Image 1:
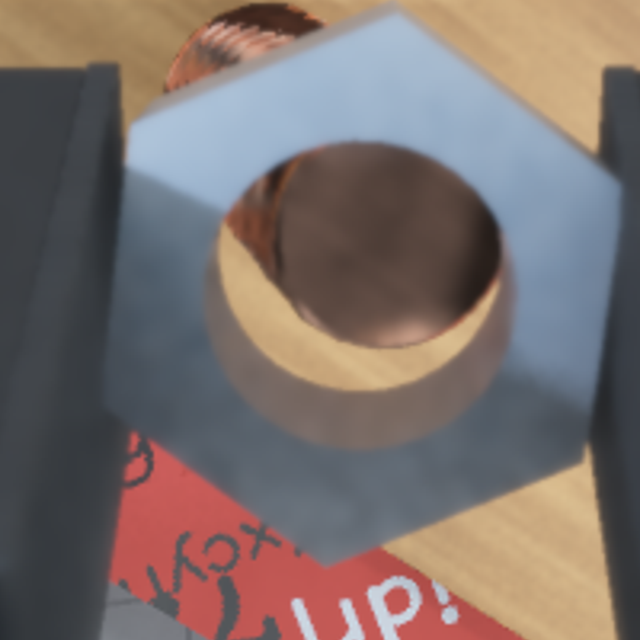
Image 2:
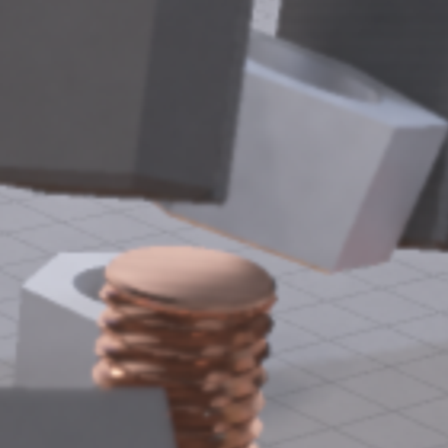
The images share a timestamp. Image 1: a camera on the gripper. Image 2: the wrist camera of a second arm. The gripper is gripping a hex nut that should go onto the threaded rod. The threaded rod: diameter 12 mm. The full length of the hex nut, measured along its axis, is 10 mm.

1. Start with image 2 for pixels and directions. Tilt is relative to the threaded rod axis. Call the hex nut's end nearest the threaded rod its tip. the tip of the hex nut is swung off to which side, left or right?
left

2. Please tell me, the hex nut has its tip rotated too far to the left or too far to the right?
Too far to the left.

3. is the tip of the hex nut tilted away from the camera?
no

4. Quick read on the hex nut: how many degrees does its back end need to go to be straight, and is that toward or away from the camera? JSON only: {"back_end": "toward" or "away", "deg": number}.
{"back_end": "toward", "deg": 5.9}

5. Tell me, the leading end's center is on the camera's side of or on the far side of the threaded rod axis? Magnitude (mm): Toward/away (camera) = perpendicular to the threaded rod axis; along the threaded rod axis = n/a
Far side, 1.7 mm

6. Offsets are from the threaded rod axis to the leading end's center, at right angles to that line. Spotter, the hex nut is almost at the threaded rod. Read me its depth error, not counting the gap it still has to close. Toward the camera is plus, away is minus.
-1.7 mm
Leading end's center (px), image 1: (360, 252)
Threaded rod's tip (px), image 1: (397, 231)
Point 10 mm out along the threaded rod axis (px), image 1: (465, 296)
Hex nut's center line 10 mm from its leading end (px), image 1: (360, 295)
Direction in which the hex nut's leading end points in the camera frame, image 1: [-0.01, -0.16, 0.99]
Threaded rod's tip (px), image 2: (191, 273)
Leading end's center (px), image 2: (234, 209)
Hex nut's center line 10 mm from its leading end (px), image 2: (293, 68)
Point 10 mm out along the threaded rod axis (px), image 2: (207, 127)
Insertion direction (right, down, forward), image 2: [-0.06, 0.89, 0.44]
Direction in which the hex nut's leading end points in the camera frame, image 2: [-0.35, 0.87, 0.36]
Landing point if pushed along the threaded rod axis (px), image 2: (227, 268)
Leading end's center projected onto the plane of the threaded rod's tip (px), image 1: (336, 227)

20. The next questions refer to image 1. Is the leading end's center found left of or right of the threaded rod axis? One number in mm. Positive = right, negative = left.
-2.9

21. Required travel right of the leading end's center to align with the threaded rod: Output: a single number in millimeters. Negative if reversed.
2.9
